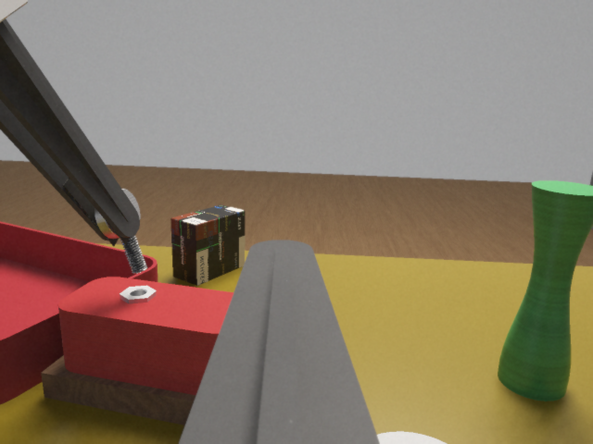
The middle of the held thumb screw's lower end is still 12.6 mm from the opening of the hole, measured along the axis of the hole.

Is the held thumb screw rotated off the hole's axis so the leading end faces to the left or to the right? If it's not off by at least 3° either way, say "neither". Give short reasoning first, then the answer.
Leading end at [140, 270]
10 mm back along its center line: [133, 252]
If it were straight, that would be at [139, 252]
The difference has a component of 5.5 px to the left
At about 2.05 px/mm, that's 5.5 / 2.05 = 2.7 mm
Its top leans asin(2.7 / 10) = 16° that way, so its leading end points to the right
Final answer: Right
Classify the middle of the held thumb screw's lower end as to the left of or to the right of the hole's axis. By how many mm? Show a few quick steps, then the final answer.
Leading end at [140, 270], hole at [138, 292]
Gap along the axis ≈ 12.6 mm
Pushed straight in, it lands at [141, 292]
Its miss has a component of 3.4 px to the right
Scale that way ≈ 2.0 px/mm
Offset = 3.4 / 2.0 = 1.7 mm
Final answer: 1.7 mm right
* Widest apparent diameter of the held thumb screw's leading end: 16 px
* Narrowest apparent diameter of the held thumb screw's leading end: 3 px
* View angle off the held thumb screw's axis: 77°
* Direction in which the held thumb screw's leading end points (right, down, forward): [0.26, 0.94, 0.24]
